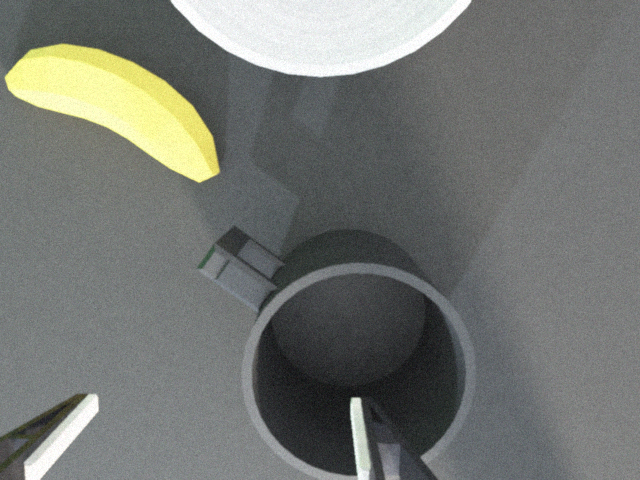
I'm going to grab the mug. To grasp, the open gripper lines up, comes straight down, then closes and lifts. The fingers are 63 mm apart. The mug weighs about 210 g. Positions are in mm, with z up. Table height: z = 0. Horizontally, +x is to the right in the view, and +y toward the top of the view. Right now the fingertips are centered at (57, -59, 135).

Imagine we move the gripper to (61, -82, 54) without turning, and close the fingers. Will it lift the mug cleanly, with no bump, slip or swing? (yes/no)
yes

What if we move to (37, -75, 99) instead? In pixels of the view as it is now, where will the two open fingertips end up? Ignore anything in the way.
(80, 398) and (278, 400)

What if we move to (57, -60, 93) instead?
(149, 346) and (344, 348)

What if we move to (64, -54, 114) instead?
(148, 351) and (369, 354)

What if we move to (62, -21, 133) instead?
(108, 250) and (369, 254)
